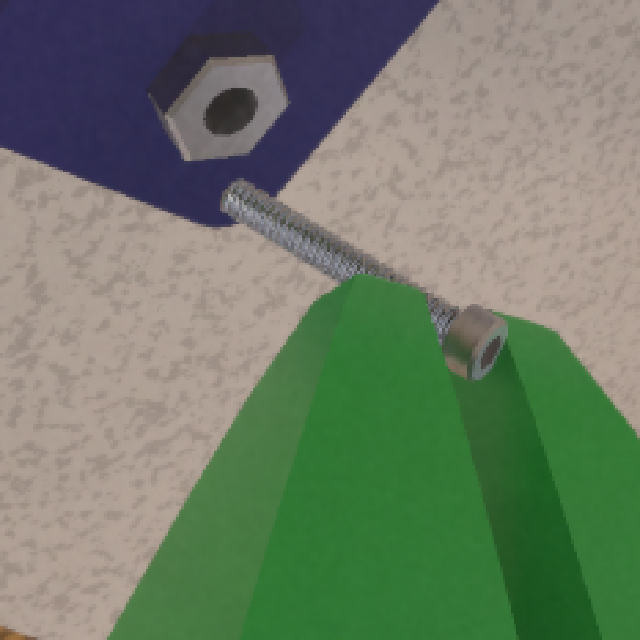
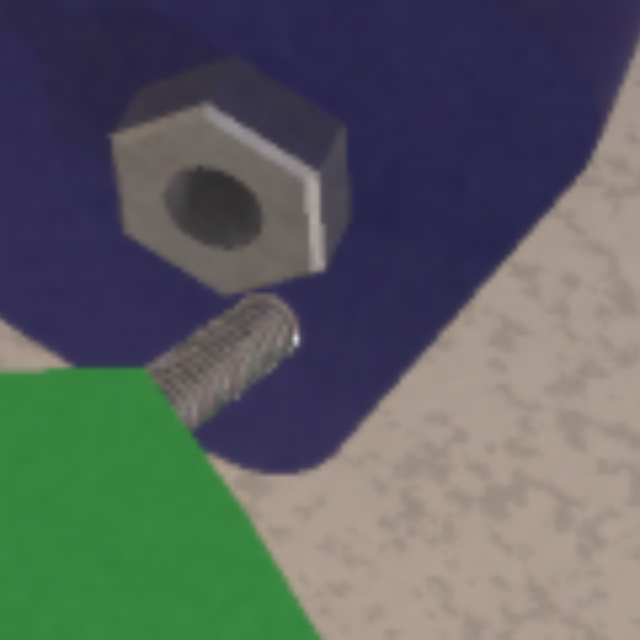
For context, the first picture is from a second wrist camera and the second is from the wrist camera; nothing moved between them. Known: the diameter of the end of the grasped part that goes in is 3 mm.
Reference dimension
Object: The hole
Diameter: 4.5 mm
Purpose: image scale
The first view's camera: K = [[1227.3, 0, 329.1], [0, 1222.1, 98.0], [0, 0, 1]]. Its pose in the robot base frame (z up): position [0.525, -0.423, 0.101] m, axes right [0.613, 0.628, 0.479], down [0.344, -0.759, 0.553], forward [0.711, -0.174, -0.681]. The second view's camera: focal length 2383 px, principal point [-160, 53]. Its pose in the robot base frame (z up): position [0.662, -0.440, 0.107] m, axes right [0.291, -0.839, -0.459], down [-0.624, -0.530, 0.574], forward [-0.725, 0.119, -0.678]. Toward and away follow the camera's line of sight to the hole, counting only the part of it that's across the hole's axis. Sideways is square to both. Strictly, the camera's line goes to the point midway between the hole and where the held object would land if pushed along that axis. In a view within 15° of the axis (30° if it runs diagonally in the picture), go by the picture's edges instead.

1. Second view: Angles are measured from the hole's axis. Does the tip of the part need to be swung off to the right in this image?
No.

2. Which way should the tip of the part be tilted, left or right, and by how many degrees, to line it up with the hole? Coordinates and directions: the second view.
Left, 14 degrees

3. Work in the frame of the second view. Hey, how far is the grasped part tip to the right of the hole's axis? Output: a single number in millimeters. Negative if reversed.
4.3

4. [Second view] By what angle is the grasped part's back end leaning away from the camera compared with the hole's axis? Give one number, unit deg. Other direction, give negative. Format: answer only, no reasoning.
-17

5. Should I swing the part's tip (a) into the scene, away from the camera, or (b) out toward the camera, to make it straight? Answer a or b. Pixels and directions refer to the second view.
b
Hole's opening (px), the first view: [231, 111]
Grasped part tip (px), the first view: [232, 195]
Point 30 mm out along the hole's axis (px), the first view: [444, 392]
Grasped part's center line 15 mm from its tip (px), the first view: [392, 292]
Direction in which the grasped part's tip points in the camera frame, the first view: [-0.77, -0.41, 0.50]
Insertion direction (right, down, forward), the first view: [-0.48, -0.55, 0.68]
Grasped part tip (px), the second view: [267, 325]
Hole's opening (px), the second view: [213, 208]
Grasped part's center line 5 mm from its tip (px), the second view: [213, 366]
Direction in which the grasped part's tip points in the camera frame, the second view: [0.57, -0.24, 0.79]
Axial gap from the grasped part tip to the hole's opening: 5.0 mm
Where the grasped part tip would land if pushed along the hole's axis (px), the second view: [306, 249]
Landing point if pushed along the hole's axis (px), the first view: [205, 156]

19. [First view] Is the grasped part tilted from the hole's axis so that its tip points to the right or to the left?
Left

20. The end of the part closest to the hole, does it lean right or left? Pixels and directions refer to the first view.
It leans left.
